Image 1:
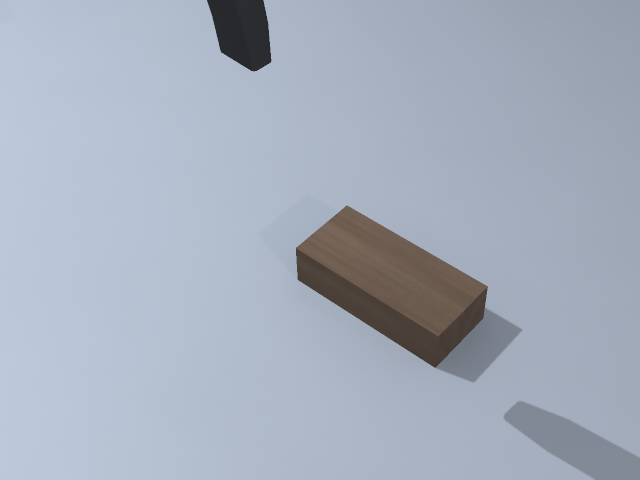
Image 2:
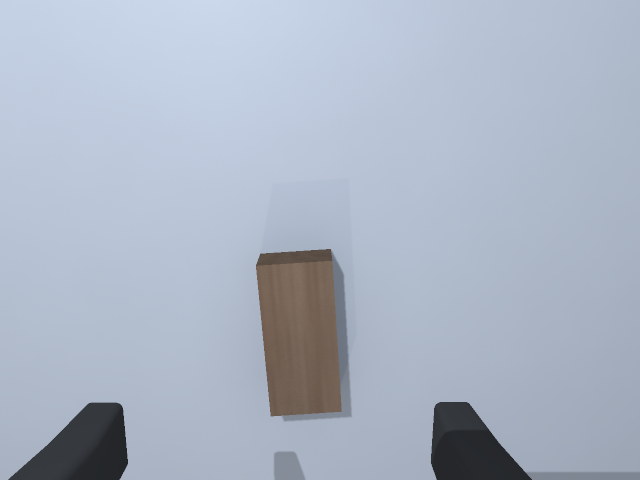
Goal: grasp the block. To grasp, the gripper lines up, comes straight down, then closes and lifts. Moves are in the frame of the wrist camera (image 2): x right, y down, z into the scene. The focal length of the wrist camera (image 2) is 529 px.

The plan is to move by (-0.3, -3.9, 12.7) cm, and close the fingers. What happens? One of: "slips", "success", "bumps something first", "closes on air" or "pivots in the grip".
success
